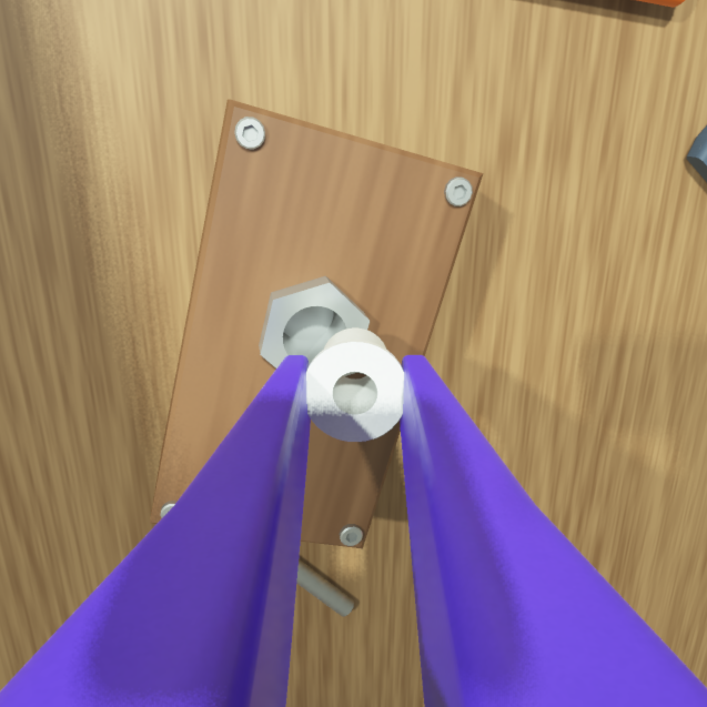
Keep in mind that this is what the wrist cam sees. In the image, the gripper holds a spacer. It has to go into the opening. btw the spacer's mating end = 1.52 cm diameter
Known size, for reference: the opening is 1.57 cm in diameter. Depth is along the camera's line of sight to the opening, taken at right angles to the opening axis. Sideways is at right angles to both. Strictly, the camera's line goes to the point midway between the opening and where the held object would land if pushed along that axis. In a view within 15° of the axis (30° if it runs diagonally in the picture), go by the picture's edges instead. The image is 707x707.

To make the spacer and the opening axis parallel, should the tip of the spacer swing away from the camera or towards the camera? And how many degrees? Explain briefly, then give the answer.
Tip at [355, 360]
20 mm back along its center line: [355, 387]
If it were straight, that would be at [373, 395]
The difference has a component of 13.4 px towards the camera
At about 4.5 px/mm, that's 13.4 / 4.5 = 3.0 mm
Its rear end leans asin(3.0 / 20) = 9° that way, so its tip points away from the camera
=> towards, 9°

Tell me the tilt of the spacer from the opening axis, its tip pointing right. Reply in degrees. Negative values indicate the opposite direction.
+8

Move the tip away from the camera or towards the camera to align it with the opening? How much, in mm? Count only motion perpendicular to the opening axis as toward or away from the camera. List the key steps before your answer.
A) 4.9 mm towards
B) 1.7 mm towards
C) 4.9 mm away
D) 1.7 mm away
Tip at [355, 360], opening at [315, 337]
Gap along the axis ≈ 11.8 mm
Pushed straight in, it lands at [346, 344]
Its miss has a component of 18.9 px away from the camera
Scale that way ≈ 3.89 px/mm
Offset = 18.9 / 3.89 = 4.9 mm
=> A

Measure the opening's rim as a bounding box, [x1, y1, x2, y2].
[282, 306, 347, 368]

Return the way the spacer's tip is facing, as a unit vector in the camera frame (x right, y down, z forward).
[0.00, -0.32, 0.95]

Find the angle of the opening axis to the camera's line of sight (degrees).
20°
